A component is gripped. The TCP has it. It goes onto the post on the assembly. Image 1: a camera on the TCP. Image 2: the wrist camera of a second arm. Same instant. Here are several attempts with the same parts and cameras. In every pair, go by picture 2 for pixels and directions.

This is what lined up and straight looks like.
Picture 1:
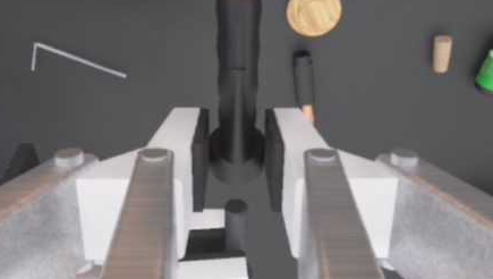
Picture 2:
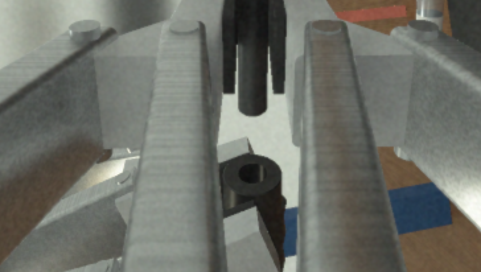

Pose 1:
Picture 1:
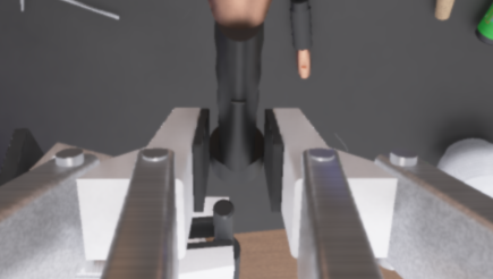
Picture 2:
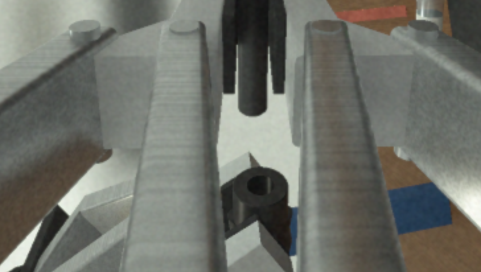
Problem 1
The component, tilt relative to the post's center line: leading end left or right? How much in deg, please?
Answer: 0°

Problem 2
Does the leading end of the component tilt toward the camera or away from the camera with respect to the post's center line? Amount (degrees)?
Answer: 0°
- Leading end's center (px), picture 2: [260, 185]
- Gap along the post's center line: 25.8 mm

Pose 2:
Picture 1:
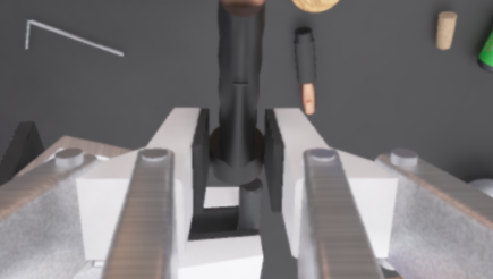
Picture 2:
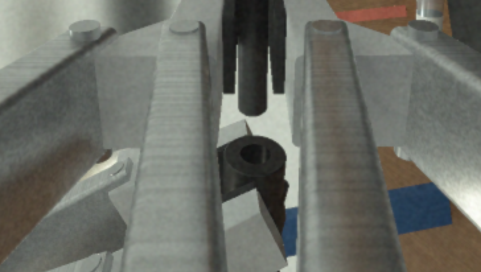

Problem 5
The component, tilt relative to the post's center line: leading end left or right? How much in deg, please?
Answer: 3° right

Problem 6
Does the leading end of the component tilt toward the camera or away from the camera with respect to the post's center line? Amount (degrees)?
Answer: 0°
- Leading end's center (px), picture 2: [255, 153]
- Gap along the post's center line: 9.1 mm

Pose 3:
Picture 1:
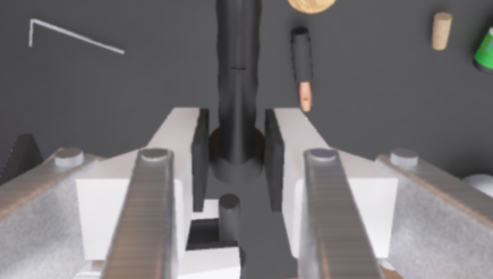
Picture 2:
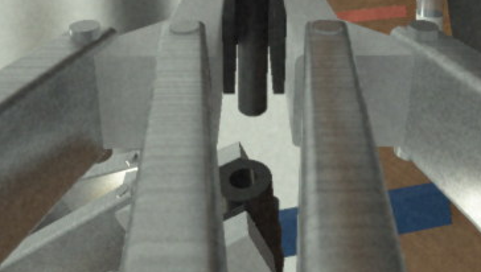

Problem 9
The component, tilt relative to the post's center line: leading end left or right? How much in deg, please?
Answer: 5° left

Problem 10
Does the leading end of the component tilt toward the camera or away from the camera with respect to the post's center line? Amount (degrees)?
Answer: 1° toward
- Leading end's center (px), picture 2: [243, 178]
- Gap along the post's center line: 21.6 mm

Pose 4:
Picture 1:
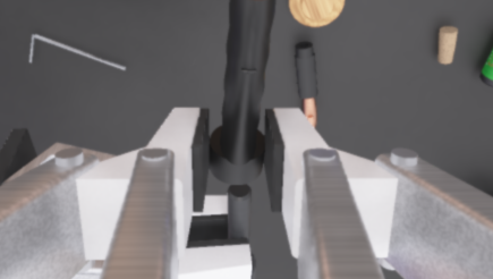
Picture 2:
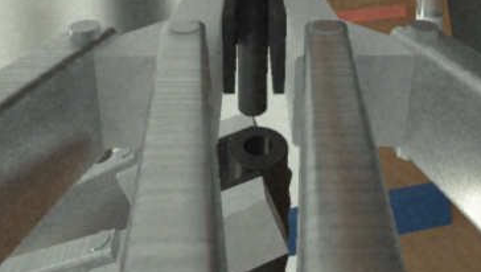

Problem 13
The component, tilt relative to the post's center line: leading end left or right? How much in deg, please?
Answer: 1° right

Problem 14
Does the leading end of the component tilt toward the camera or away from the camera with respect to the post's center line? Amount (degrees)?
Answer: 4° toward
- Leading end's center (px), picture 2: [258, 145]
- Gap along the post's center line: 9.2 mm
